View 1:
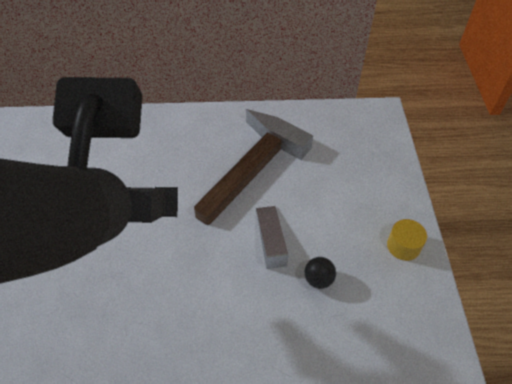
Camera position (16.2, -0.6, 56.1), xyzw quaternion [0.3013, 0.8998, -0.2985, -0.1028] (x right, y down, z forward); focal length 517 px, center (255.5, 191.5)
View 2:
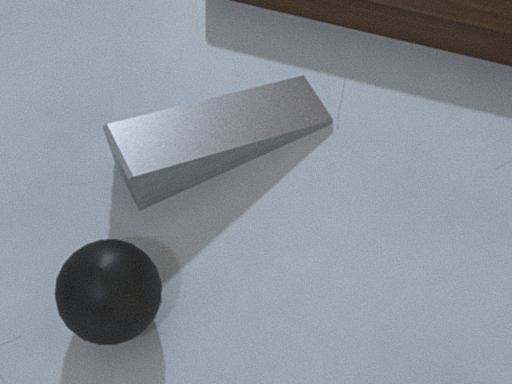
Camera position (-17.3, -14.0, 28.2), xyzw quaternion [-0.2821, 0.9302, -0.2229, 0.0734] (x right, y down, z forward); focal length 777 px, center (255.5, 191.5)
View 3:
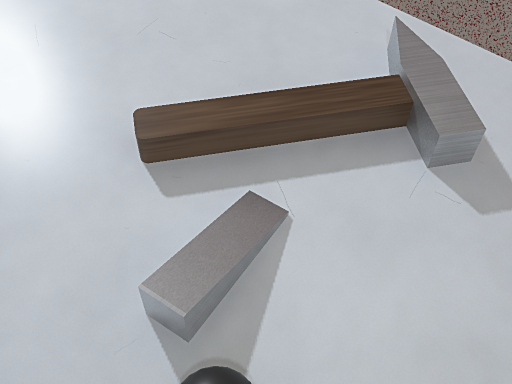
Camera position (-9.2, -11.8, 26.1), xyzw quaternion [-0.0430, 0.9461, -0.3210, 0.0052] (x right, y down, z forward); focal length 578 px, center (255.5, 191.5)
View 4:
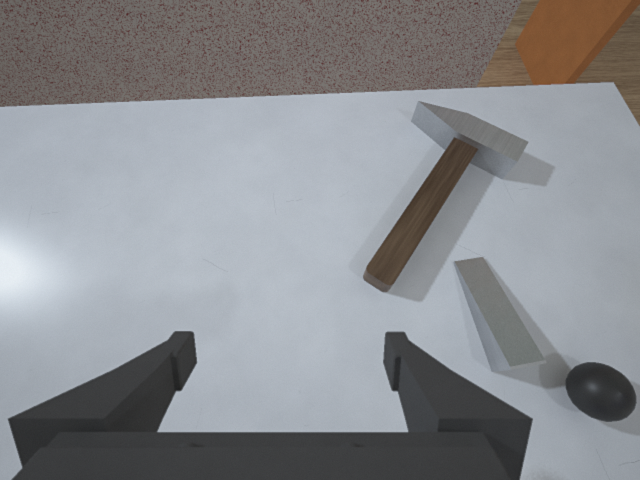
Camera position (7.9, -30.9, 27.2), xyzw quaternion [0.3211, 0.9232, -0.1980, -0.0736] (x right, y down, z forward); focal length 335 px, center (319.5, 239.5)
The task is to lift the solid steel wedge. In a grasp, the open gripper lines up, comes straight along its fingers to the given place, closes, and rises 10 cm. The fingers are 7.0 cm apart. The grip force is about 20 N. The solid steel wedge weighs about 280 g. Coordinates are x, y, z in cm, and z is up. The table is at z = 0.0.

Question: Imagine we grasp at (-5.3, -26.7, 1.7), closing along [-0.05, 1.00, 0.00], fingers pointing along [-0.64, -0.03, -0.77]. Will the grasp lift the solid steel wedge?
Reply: No
